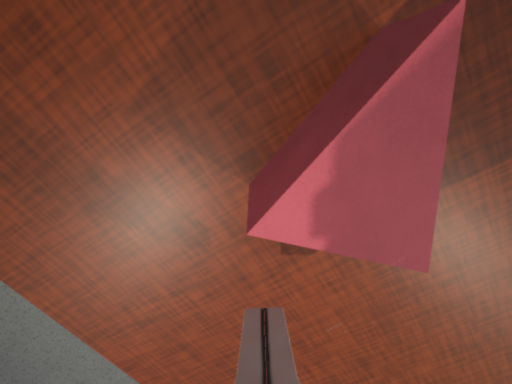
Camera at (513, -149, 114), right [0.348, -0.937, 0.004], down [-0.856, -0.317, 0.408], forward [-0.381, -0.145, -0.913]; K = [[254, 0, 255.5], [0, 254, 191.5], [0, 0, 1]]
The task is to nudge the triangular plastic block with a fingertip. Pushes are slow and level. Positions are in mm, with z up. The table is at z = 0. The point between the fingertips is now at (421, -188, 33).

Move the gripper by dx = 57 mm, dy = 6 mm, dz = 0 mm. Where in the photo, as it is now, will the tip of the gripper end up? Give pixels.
(306, 209)

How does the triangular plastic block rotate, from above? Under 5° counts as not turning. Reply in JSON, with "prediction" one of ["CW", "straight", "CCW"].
{"prediction": "CW"}

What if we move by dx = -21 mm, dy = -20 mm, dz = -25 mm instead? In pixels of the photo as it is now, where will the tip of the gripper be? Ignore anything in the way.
(281, 313)

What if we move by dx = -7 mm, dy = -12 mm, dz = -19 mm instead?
(278, 302)

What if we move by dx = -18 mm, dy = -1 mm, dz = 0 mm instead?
(252, 343)

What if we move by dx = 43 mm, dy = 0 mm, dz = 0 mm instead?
(304, 243)
